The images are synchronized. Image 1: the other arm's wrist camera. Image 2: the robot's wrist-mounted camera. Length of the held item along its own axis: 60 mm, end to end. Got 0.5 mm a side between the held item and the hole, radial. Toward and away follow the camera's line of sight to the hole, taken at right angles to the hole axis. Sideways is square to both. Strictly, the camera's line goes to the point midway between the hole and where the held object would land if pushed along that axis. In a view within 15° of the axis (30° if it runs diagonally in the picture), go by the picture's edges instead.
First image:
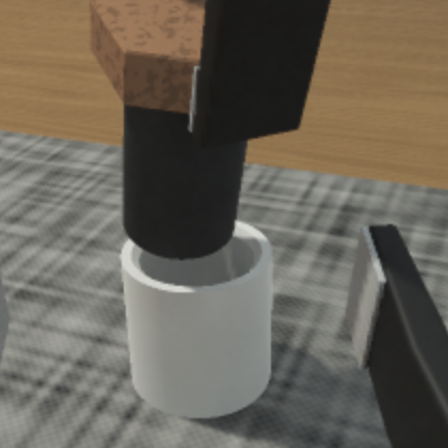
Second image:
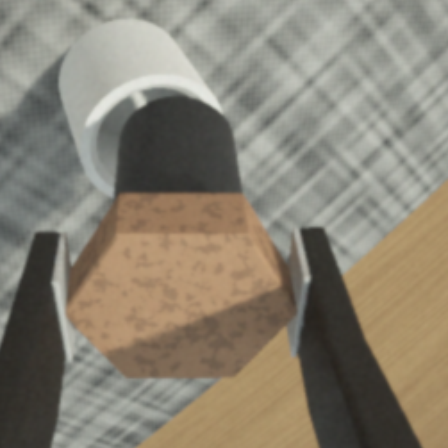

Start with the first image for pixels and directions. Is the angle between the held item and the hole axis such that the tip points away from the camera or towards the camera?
away

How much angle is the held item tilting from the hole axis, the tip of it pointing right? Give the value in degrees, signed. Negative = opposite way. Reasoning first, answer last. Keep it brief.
Tip at [178, 225]
50 mm back along its center line: [192, 56]
If it were straight, that would be at [168, 35]
The difference has a component of 22.0 px right
At about 4.45 px/mm, that's 22.0 / 4.45 = 4.9 mm
Its rear end leans asin(4.9 / 50) = 6° that way, so its tip points left
Final answer: -6

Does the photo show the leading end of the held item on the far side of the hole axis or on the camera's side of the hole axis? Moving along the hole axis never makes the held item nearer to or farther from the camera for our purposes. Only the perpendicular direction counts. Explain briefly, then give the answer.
The first image: tip at [178, 225], hole at [196, 251]
The second image: tip at [176, 142], hole at [154, 142]
Let g be the gap along the axis, d the offset away from the first image's camera, and s the offset to the right in the first image
s ≈ -4.4 mm
In the first image it looks 7.0 mm out along the axis: 0.86 g + 0.5 d + 0.01 s = 7.0
In the second image it looks 5.1 mm across the axis (right is positive): 0.73 d - 0.68 s = 5.1
Solving: g = 6.5 mm, d = 2.9 mm
Final answer: far side

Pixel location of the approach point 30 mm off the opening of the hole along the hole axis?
[192, 144]

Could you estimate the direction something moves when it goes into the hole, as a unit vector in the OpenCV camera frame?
[0.04, 0.89, 0.46]

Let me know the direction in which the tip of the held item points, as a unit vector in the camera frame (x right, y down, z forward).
[-0.07, 0.75, 0.66]

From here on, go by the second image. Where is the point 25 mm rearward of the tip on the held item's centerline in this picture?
[178, 201]

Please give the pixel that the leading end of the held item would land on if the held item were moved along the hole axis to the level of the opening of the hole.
[169, 130]

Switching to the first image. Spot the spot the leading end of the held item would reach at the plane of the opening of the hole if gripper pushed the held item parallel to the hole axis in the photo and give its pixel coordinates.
[179, 246]
